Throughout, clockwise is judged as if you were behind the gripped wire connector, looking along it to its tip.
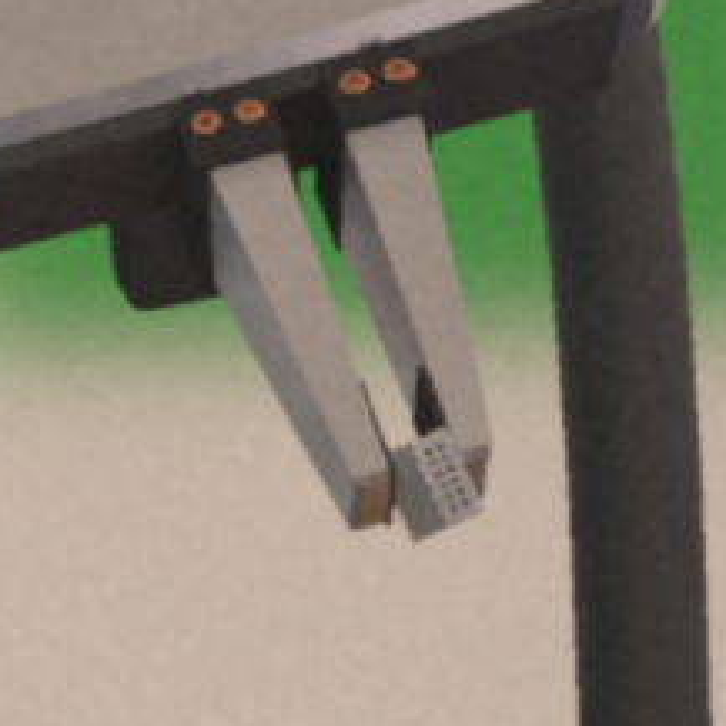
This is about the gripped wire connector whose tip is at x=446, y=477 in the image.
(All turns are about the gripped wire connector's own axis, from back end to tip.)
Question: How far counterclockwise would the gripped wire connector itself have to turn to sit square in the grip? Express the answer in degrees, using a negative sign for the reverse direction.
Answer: 11
